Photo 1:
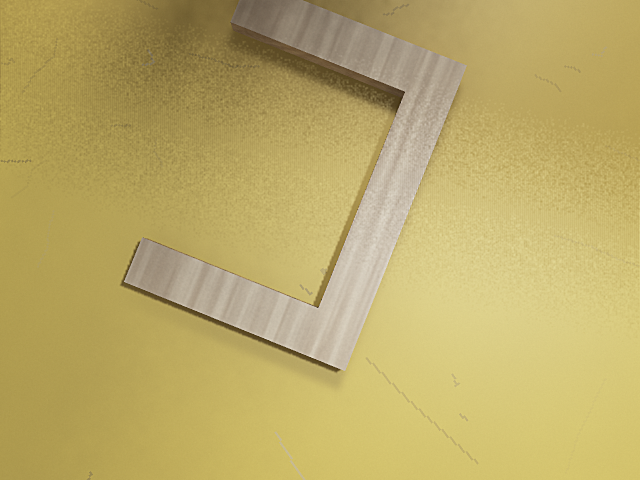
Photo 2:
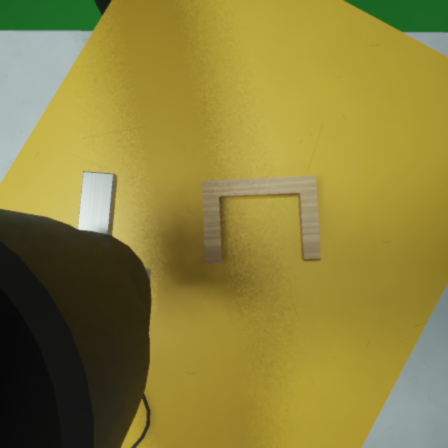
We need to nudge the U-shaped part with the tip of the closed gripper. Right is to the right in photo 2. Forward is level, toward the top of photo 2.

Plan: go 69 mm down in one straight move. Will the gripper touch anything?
Yes
